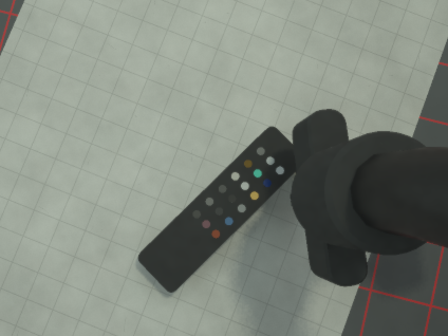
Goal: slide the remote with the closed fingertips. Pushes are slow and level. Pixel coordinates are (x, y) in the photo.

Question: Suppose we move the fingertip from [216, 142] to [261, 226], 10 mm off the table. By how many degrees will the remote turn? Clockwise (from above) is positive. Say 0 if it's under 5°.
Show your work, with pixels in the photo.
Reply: In the photo, it goes mostly down.
The center of mass is at [221, 208].
The push's line passes right of the center of mass.
Pushing down, right of the center of mass, turns it clockwise.
Answer: 41
